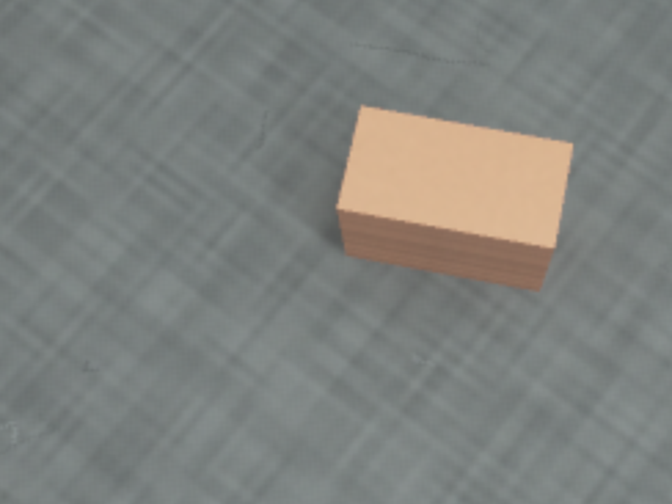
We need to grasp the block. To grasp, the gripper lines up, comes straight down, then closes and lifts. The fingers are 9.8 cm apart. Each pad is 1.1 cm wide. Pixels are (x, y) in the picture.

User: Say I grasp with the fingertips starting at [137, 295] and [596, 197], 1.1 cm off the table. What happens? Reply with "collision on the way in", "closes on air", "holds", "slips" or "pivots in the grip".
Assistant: holds
